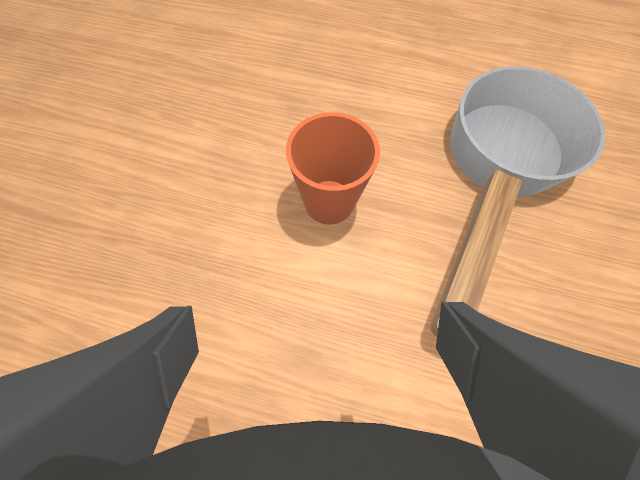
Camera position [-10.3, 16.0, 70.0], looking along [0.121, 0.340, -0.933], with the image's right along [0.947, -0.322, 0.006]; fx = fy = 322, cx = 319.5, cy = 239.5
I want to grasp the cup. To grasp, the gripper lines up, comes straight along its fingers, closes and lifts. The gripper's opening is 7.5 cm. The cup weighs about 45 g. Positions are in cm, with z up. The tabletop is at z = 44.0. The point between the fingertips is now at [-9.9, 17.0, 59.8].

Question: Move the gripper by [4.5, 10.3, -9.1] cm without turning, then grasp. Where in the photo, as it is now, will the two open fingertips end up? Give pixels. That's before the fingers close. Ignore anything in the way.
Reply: [277, 176] and [384, 175]

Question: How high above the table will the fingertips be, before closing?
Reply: 6.7 cm

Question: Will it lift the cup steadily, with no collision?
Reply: Yes.
